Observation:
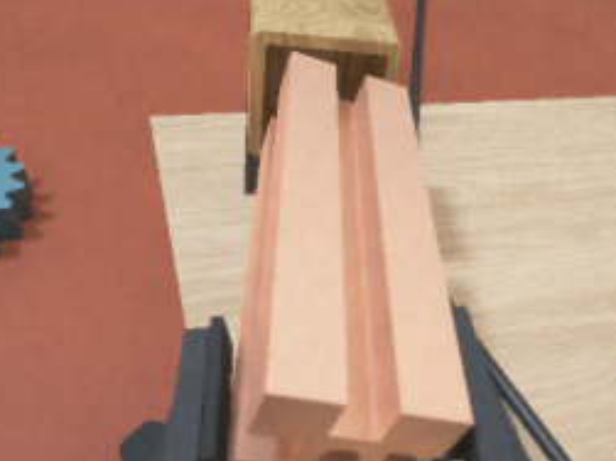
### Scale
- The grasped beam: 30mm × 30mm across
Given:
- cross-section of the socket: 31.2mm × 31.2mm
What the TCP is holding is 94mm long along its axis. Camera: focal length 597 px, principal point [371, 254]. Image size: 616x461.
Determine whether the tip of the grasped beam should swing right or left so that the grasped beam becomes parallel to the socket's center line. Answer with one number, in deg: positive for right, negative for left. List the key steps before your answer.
Tip at [331, 120]
50 mm back along its center line: [334, 254]
If it were straight, that would be at [353, 263]
The difference has a component of 17.5 px left
At about 4.88 px/mm, that's 17.5 / 4.88 = 3.6 mm
Its rear end leans asin(3.6 / 50) = 4° that way, so its tip points right
Answer: -4
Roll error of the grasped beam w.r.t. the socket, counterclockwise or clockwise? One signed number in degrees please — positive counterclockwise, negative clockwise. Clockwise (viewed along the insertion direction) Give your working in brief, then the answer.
Across its tip, its midline runs from [275, 103] to [384, 135]
Matched to the socket, that would run from [273, 113] to [387, 126]
So it's rolled about 11° clockwise
Answer: -11
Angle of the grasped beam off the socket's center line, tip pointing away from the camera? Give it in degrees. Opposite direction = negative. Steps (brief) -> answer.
If it were straight, the grasped beam would be seen about 36° from end-on
It's seen about 32° from end-on
Its rear end leans 36 - 32 = 4° toward the camera, so its tip points away from the camera
Answer: 4
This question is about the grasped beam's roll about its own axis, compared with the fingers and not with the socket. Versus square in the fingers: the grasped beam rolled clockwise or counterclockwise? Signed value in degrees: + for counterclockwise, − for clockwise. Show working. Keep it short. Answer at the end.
Across its tip, its midline runs from [275, 103] to [384, 135]
Square in the fingers, that would run from [274, 121] to [388, 118]
So it's rolled about 21° clockwise
Answer: -21
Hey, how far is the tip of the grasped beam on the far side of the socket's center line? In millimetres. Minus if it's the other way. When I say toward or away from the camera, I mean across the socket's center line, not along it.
0.5
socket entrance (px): [321, 103]
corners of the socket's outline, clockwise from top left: [265, 43], [389, 55], [368, 152], [260, 146]
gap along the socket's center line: 7.5 mm
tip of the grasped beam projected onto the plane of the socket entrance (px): [329, 103]
